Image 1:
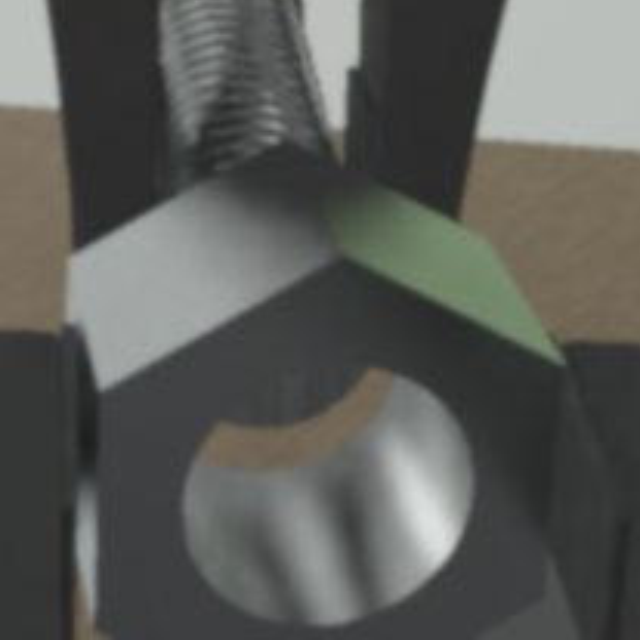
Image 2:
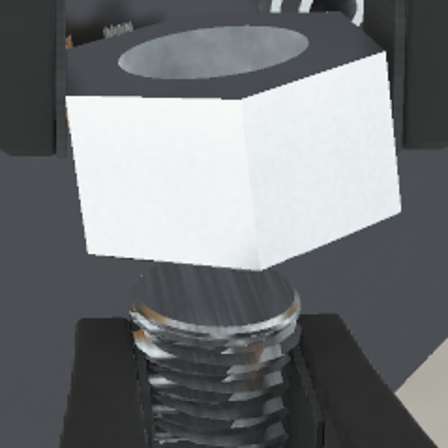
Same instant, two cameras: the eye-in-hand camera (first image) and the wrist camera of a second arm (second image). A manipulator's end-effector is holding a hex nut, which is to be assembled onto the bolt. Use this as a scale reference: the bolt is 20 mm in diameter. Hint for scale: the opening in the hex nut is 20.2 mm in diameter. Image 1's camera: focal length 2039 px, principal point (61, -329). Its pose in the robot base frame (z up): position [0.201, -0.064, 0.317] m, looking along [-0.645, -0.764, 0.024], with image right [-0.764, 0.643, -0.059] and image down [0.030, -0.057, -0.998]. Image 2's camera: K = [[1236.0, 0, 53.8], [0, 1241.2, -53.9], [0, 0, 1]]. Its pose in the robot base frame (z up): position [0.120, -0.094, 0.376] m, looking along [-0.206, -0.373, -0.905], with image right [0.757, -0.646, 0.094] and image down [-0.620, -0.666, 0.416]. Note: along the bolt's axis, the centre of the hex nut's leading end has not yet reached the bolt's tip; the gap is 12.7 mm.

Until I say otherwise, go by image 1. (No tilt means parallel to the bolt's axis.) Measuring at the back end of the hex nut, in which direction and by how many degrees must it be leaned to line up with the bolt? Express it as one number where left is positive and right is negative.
+7°
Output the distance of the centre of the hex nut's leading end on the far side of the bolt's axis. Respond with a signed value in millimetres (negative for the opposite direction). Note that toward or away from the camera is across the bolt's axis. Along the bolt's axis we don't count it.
-5.6
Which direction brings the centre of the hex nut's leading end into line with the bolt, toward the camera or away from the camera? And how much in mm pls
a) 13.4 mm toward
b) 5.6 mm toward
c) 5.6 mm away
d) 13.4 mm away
c
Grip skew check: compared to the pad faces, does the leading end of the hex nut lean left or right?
left
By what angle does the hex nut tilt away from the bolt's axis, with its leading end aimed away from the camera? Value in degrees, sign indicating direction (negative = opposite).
-2
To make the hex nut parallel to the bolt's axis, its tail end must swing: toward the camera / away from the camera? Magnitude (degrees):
toward, 2°
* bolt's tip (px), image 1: (266, 330)
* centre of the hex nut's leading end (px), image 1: (273, 356)
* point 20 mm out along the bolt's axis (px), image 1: (292, 479)
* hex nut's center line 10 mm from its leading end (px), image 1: (304, 436)
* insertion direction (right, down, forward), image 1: [0.00, -0.23, 0.97]
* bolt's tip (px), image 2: (214, 289)
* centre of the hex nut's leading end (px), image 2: (230, 201)
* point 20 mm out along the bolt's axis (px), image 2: (216, 121)
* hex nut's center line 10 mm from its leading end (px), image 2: (220, 113)
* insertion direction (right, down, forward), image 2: [0.01, 0.99, 0.17]
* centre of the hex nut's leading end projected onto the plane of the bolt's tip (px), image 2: (229, 311)
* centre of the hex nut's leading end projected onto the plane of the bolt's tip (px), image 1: (258, 269)
